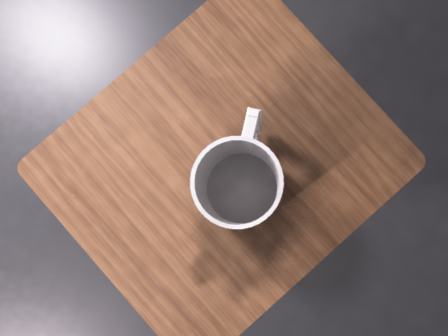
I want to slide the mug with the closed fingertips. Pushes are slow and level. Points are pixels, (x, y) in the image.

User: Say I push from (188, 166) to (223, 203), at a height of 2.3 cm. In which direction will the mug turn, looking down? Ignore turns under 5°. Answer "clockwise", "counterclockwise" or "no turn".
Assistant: counterclockwise
